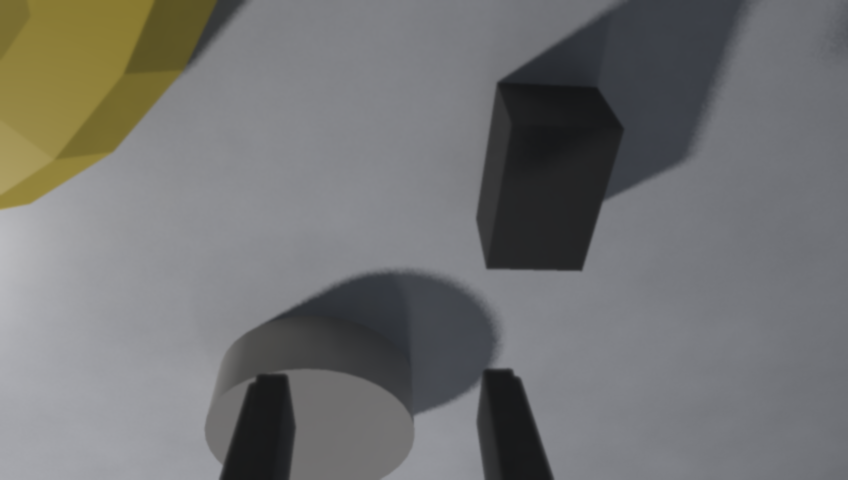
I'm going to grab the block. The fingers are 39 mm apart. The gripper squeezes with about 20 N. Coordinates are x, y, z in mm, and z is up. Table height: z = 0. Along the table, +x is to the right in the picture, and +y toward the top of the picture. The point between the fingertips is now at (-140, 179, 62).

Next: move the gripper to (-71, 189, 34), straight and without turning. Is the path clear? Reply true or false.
true
